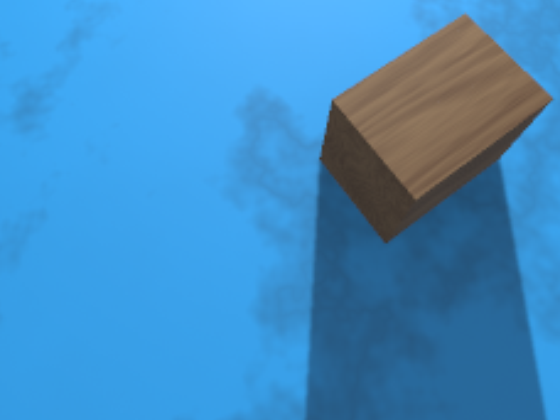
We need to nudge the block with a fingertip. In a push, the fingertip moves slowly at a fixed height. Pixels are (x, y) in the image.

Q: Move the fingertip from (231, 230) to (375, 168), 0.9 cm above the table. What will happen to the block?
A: It slides along with almost no turn.
